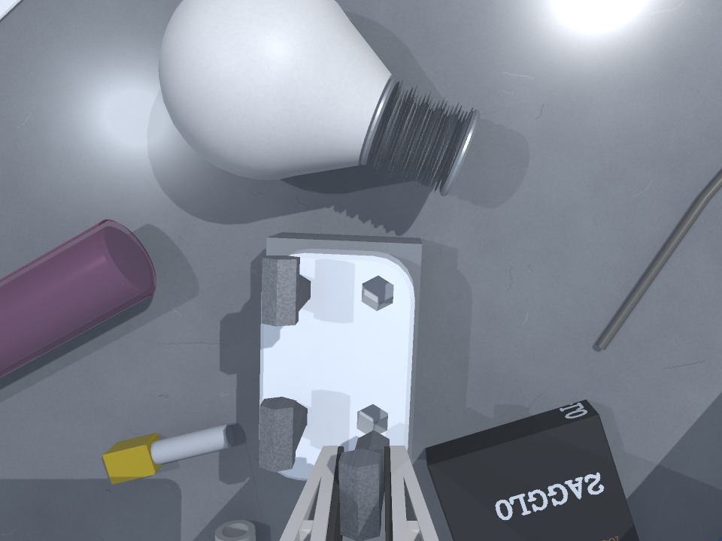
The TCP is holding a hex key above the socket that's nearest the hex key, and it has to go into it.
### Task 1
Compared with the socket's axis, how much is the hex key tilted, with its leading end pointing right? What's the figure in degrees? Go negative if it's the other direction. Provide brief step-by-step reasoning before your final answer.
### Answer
Leading end at (374, 446)
30 mm back along its center line: (361, 504)
If it were straight, that would be at (367, 504)
The difference has a component of 5.9 px left
At about 4.72 px/mm, that's 5.9 / 4.72 = 1.3 mm
Its tail end leans asin(1.3 / 30) = 2° that way, so its leading end points right
Answer: 2

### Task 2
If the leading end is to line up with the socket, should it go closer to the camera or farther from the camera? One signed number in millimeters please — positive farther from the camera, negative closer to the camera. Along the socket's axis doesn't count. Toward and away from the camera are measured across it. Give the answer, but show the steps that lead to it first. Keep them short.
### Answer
Leading end at (374, 446), socket at (372, 420)
Gap along the axis ≈ 12.1 mm
Pushed straight in, it lands at (376, 428)
Its miss has a component of 7.3 px farther from the camera
Scale that way ≈ 3.42 px/mm
Offset = 7.3 / 3.42 = 2.1 mm
Answer: -2.1

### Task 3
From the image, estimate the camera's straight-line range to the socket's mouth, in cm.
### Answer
17.8 cm

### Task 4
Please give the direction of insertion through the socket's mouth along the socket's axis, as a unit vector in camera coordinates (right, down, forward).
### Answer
[0.07, -0.13, 0.99]
